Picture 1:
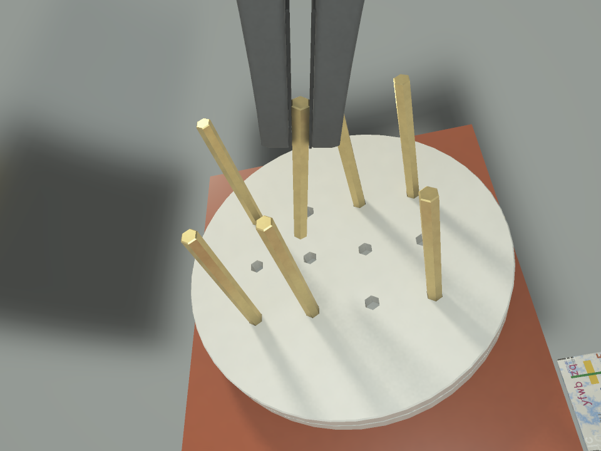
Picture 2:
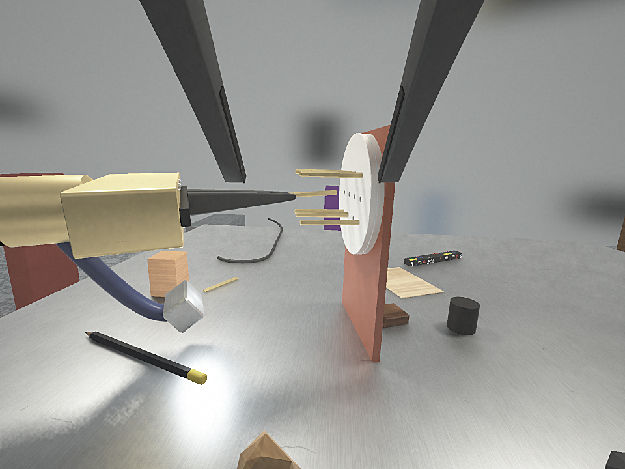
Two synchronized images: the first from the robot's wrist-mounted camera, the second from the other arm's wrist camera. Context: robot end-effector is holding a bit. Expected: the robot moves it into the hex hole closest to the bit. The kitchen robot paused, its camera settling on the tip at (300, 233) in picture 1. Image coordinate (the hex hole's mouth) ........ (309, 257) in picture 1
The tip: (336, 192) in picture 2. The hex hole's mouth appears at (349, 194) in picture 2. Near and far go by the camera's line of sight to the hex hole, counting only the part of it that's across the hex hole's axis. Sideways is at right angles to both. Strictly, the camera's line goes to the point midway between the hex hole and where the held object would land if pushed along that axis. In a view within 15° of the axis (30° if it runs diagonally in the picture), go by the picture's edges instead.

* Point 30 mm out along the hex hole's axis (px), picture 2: (318, 193)
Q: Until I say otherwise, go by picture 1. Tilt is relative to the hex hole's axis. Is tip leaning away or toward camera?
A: away
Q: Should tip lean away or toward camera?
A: toward
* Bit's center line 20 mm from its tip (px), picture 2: (316, 193)
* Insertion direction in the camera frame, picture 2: [0.99, 0.00, 0.13]
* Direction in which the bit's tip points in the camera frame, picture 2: [0.93, -0.10, 0.36]
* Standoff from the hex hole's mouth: 12.9 mm
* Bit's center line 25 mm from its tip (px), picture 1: (300, 186)
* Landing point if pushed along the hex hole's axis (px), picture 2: (349, 192)
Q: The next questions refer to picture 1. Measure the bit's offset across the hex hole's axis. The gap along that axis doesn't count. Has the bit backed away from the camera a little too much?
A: Yes
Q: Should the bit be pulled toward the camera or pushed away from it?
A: pulled
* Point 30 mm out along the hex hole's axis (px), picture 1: (286, 206)
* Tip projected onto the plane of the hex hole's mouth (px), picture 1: (309, 253)
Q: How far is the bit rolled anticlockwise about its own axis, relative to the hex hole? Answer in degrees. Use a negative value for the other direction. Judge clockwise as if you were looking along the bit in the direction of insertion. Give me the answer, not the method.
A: -2
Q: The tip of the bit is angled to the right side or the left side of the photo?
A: It is angled to the left side.
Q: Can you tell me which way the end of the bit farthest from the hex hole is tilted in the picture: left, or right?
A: Right
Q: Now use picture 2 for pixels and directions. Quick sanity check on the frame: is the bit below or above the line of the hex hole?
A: Above
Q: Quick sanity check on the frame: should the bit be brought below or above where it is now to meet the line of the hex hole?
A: Below
